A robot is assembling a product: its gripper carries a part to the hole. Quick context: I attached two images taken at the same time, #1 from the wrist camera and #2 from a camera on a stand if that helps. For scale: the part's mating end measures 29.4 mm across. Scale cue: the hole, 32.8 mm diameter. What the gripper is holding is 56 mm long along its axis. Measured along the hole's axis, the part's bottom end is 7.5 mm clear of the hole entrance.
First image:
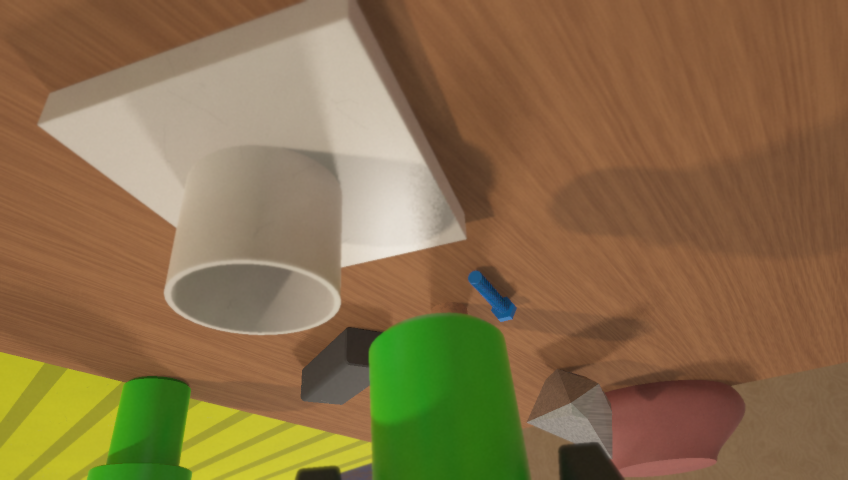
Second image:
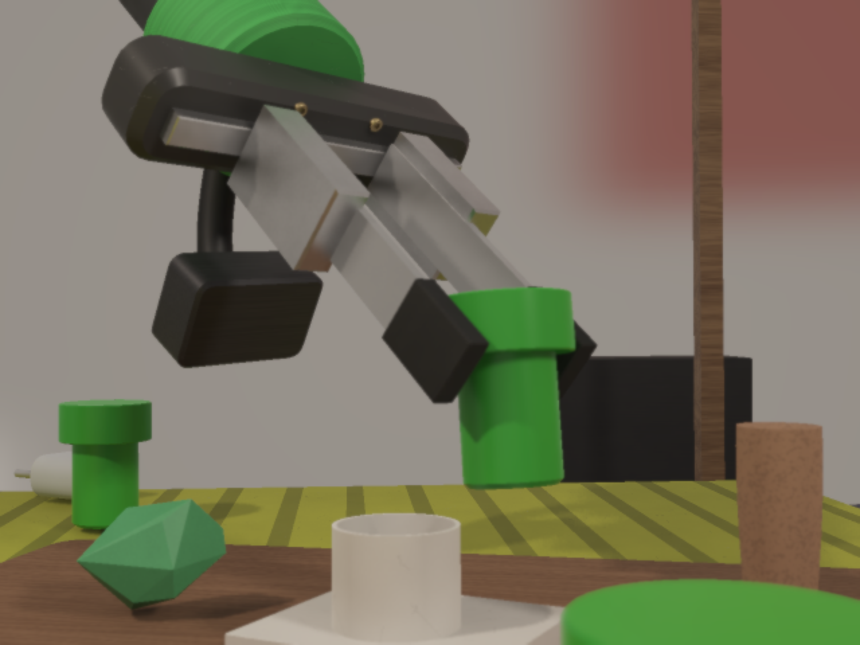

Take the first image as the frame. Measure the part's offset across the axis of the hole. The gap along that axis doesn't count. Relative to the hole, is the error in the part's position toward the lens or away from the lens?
Away from the lens
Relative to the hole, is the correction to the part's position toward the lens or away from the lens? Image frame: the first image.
Toward the lens
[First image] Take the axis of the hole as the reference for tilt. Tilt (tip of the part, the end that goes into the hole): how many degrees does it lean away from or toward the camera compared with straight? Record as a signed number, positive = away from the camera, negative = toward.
6°
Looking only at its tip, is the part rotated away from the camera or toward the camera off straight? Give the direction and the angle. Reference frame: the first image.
Away from the camera, 6°
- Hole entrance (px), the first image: [255, 302]
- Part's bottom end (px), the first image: [436, 343]
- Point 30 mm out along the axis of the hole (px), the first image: [239, 452]
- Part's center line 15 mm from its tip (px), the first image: [443, 410]
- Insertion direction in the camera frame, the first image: [-0.06, -0.85, 0.53]
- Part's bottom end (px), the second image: [513, 486]
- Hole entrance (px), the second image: [396, 524]
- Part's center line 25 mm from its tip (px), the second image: [508, 400]
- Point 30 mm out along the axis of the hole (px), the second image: [395, 414]
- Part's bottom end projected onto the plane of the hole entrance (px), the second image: [513, 511]
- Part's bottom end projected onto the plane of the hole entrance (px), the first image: [434, 311]
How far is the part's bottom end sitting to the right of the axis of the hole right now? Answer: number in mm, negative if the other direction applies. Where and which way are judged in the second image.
33
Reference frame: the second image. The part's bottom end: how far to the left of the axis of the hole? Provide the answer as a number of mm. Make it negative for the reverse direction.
-33
